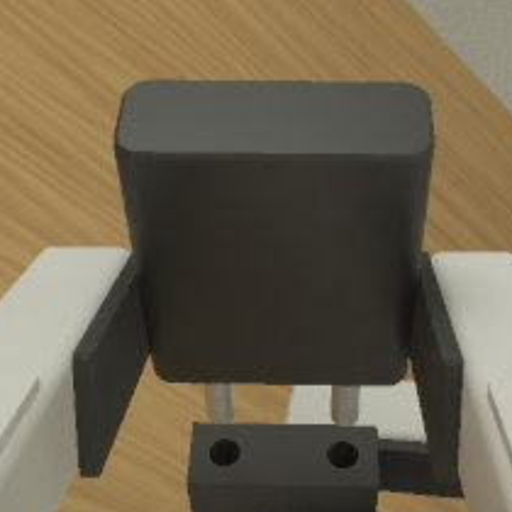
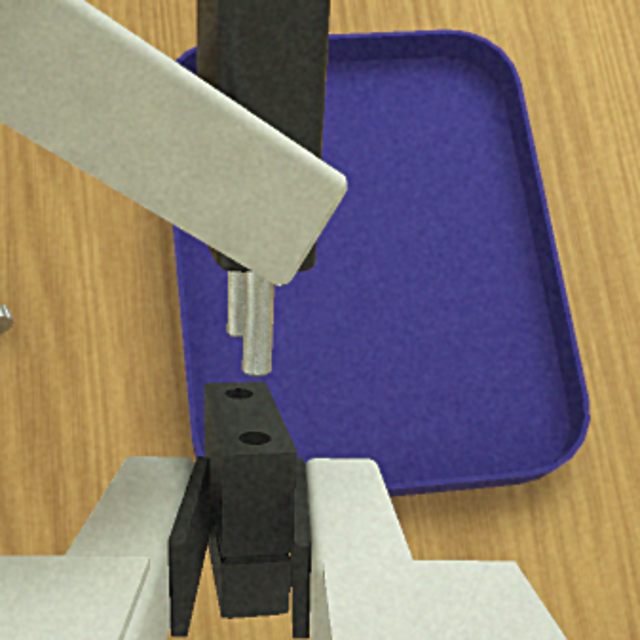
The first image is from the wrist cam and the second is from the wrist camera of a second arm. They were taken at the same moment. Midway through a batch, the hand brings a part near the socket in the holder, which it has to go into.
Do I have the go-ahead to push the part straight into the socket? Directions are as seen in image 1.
Yes. It's lined up and straight, so guide it straight in.
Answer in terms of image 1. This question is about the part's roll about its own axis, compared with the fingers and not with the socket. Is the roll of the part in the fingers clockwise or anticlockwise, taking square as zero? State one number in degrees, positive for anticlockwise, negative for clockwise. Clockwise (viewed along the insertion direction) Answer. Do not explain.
0
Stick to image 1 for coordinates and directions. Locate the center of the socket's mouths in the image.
(283, 453)
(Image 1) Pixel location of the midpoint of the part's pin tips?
(282, 415)
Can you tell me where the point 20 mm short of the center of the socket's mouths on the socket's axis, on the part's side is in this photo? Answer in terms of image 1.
(281, 380)
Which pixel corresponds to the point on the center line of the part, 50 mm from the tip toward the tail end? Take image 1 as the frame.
(276, 177)
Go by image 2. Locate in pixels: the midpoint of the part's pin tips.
(247, 352)
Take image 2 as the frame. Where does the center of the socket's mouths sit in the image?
(246, 414)
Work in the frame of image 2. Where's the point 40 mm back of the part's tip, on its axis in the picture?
(254, 80)
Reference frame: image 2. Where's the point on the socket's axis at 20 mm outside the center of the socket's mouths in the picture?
(249, 296)
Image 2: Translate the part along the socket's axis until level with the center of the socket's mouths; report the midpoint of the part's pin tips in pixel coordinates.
(246, 414)
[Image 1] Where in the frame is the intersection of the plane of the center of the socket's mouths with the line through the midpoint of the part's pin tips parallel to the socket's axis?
(283, 453)
